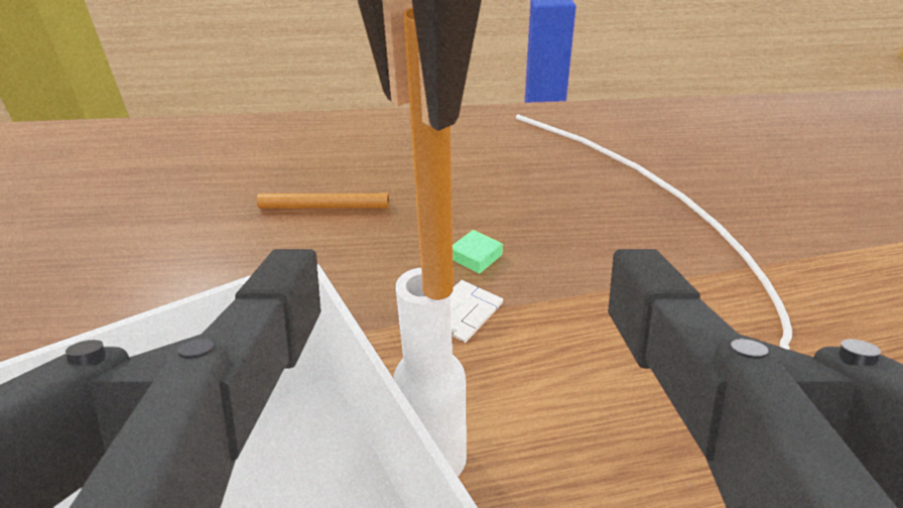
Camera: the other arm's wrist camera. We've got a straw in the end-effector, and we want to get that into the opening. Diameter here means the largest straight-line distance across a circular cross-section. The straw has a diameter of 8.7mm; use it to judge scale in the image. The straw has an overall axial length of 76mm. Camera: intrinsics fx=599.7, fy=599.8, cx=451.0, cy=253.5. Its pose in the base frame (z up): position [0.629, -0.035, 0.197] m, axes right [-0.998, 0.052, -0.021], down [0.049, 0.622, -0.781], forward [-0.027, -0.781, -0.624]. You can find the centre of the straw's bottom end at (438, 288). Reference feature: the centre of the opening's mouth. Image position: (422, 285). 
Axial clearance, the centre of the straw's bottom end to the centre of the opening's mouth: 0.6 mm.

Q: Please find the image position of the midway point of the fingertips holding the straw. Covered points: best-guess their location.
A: (420, 111)
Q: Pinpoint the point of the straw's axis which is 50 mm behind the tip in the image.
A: (431, 130)
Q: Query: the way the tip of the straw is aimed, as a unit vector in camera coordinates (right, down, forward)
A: [0.02, 0.74, 0.67]
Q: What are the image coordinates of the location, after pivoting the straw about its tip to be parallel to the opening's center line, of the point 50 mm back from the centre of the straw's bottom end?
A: (430, 123)
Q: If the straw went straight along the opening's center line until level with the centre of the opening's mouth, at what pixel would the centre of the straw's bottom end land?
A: (438, 290)
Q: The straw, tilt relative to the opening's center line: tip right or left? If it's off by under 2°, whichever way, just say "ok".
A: ok
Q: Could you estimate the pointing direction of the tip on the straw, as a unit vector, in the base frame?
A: [0.00, -0.06, -1.00]
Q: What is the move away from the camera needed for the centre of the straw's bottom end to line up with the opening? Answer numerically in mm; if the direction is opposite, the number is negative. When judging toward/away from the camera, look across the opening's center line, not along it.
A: 3
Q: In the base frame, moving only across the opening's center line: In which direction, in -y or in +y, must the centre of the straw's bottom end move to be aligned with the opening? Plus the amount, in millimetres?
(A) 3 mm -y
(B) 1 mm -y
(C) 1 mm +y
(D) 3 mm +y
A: A
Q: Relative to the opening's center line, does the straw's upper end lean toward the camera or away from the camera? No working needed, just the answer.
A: toward
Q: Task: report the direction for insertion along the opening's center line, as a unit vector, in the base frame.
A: [0.00, 0.00, -1.00]
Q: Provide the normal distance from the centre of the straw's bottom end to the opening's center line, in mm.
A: 5 mm
